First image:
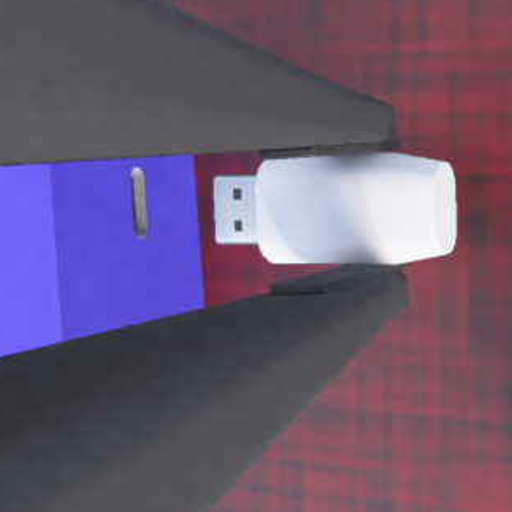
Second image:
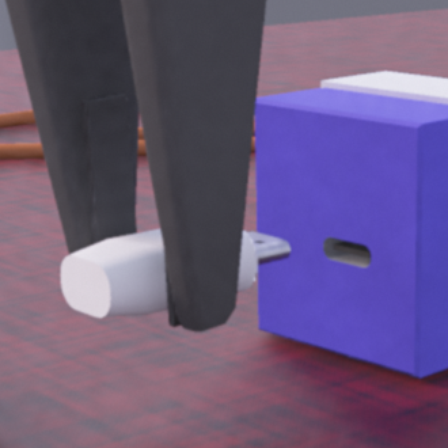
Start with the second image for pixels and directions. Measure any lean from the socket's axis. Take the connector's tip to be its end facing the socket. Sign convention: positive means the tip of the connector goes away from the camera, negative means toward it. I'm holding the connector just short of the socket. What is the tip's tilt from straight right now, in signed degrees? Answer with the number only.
-2
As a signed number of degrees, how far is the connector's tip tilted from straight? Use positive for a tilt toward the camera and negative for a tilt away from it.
+2°
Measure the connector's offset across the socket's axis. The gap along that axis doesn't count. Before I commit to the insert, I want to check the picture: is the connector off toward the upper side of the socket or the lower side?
It's off toward the upper side in the picture.
